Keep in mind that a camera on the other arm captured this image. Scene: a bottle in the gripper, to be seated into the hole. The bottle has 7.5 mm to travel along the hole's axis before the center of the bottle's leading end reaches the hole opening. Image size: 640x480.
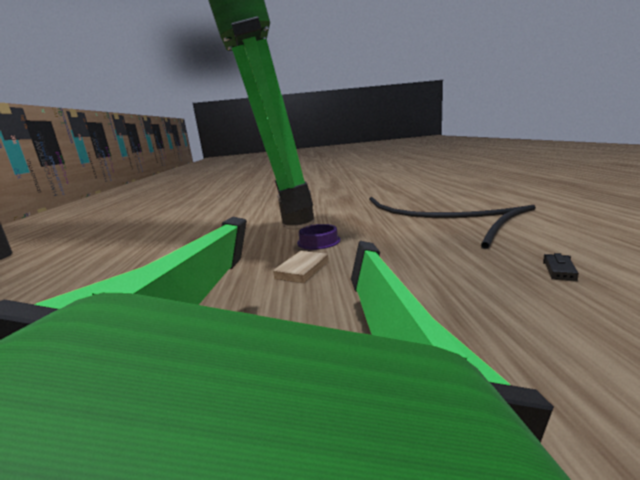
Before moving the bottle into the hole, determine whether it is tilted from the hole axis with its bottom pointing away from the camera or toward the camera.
away

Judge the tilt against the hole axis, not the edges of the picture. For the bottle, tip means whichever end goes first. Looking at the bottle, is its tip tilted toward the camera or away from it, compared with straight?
away

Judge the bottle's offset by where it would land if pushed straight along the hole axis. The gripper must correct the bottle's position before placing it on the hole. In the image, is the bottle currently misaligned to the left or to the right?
To the left

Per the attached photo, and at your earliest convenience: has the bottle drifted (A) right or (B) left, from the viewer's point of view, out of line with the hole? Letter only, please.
B

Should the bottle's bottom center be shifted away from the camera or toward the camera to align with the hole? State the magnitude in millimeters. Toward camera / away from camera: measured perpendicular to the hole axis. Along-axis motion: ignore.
Unclear from this view: probably between 0.0 mm and 12.0 mm away. I'd look again from closer, or from another side.
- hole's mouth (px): [317, 229]
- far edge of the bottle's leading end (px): [298, 220]
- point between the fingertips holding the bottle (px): [296, 202]
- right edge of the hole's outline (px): [334, 227]
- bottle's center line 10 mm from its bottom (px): [297, 212]
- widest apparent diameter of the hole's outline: 33 px
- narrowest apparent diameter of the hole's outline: 10 px
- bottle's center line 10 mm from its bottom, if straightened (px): [297, 212]
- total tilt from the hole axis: 5°
